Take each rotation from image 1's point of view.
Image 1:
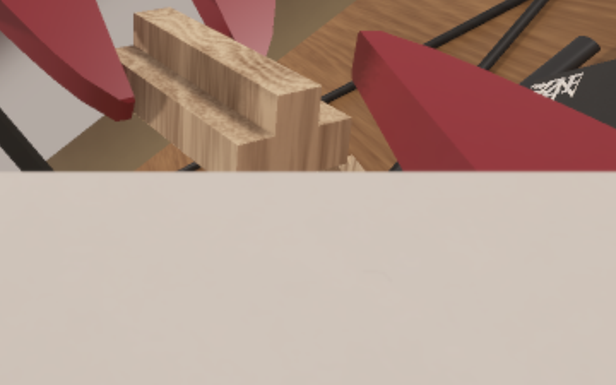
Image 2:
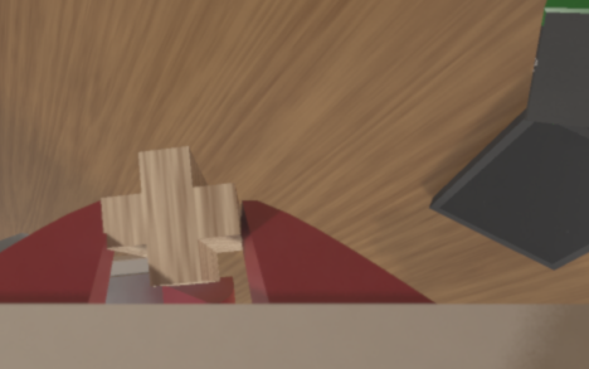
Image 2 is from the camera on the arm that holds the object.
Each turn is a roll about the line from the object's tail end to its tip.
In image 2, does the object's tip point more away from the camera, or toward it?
Away

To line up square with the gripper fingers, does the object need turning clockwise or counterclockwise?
Counterclockwise

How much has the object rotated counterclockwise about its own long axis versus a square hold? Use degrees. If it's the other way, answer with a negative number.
-5
